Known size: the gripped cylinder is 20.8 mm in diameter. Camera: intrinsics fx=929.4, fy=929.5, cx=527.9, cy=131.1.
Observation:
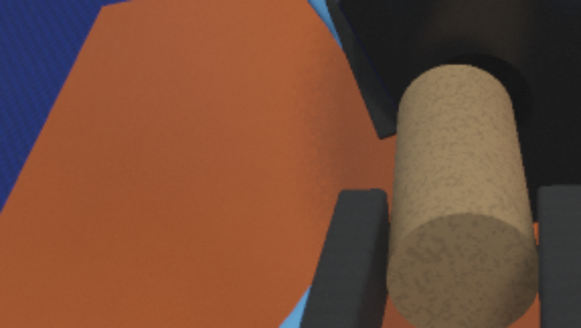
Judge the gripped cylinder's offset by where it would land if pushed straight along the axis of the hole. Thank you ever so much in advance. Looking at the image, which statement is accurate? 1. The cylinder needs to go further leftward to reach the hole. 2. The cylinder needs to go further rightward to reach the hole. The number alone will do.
2
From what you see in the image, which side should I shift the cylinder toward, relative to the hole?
The right
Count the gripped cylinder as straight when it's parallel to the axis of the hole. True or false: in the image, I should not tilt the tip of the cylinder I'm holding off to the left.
True
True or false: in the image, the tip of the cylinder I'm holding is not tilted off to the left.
False
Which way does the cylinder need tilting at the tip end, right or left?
Right
